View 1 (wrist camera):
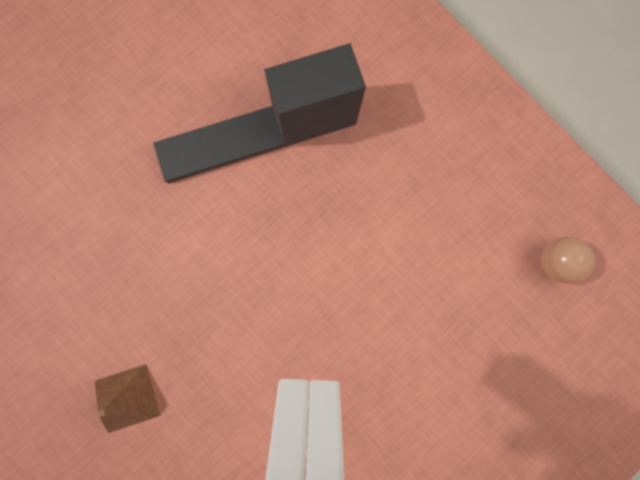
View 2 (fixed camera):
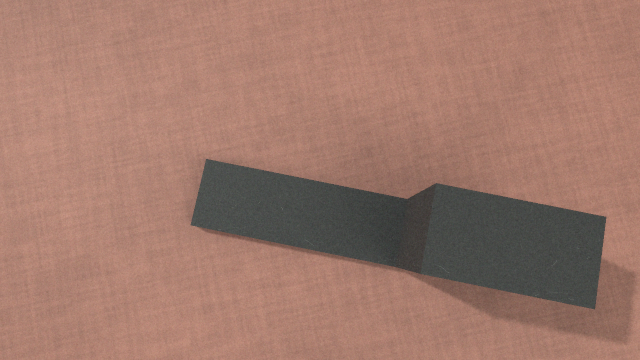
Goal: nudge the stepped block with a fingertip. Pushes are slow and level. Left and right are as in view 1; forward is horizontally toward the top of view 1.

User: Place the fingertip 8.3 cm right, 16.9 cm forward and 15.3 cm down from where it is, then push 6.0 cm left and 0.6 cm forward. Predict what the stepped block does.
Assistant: It slides along with almost no turn.
